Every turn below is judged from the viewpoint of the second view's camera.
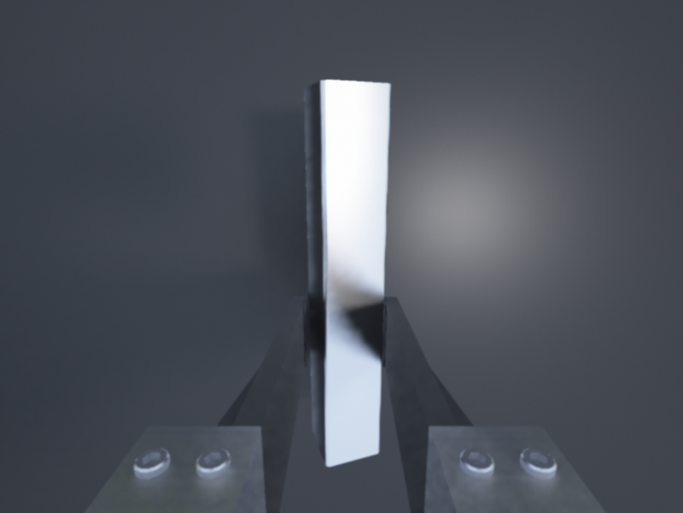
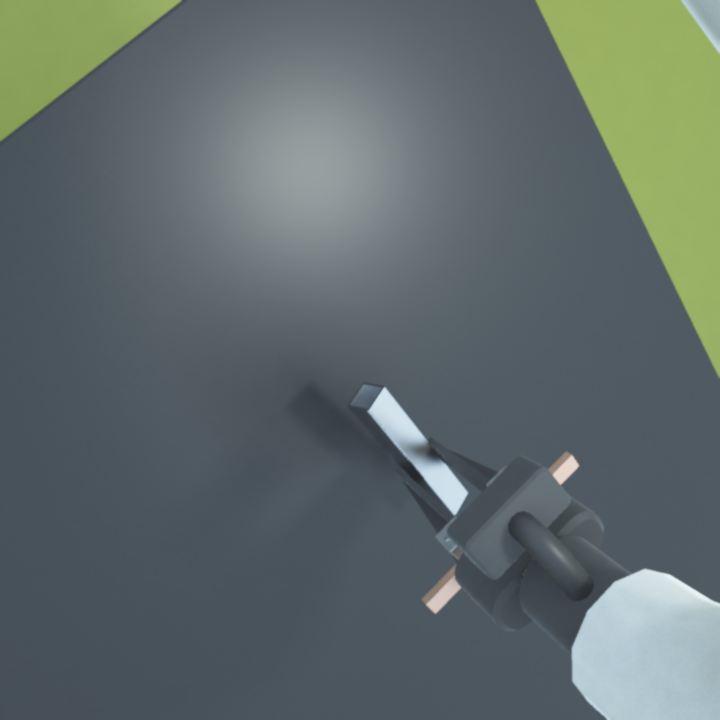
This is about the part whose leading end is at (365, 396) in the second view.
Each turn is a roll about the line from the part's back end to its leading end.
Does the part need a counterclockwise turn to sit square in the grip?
no

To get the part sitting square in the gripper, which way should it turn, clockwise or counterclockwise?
clockwise
